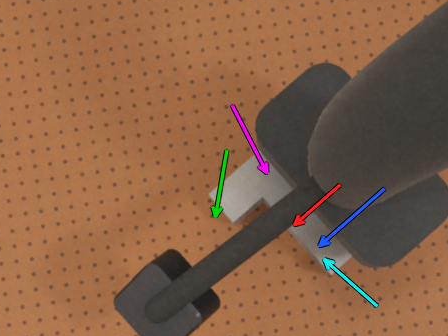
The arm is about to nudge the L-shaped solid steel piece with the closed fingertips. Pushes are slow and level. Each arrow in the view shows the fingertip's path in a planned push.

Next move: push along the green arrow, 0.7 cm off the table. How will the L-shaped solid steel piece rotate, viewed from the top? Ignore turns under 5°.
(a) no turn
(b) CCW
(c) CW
b
